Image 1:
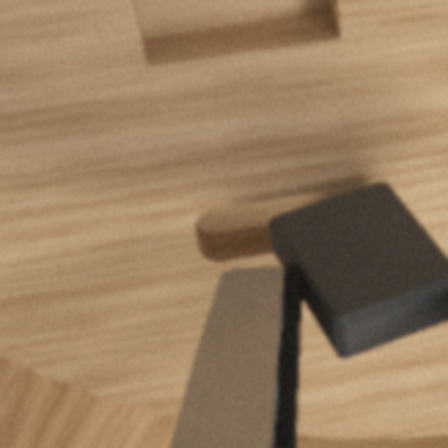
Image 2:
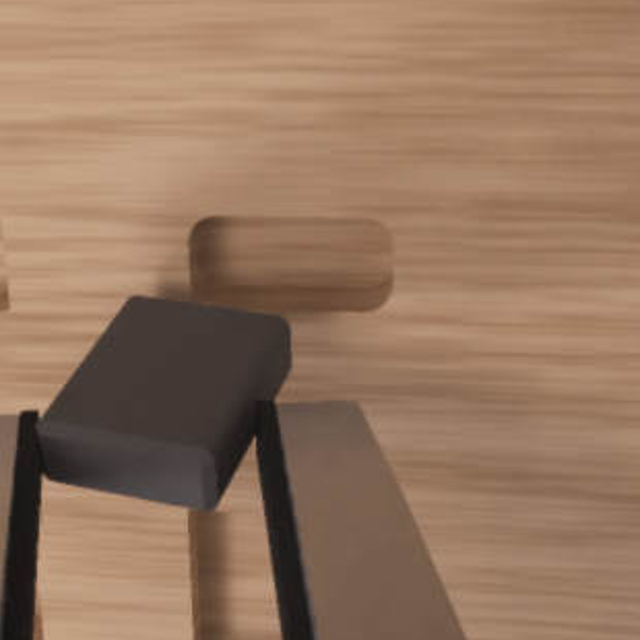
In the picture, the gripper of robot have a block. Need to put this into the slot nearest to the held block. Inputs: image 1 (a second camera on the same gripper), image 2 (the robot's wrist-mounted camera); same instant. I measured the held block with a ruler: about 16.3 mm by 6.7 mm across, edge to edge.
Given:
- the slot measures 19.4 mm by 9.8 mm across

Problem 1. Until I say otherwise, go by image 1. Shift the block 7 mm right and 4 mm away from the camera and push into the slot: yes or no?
No. That move goes the wrong way. Swing the block's tail end 14° left and 6° away from the camera, pivoting on its leading end. Shift the block 7 mm left and 4 mm away from the camera. Then push it straight in.
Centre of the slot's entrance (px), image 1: (271, 227)
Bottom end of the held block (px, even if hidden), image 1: (329, 215)
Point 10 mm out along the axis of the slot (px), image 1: (282, 282)
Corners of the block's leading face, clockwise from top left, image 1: (272, 217), (380, 182), (382, 212), (277, 247)
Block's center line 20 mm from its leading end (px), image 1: (396, 308)
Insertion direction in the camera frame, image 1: [-0.23, -0.71, 0.67]
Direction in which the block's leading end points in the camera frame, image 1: [-0.44, -0.57, 0.70]
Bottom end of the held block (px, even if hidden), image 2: (211, 329)
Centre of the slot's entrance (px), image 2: (290, 264)
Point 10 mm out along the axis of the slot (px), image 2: (281, 309)
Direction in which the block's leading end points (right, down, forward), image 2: [0.37, -0.51, 0.78]
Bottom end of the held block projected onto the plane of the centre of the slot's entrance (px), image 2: (217, 309)
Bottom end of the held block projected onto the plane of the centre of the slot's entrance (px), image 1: (323, 191)

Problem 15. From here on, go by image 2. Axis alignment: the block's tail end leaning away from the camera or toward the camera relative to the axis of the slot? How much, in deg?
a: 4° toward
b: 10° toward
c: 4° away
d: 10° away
d
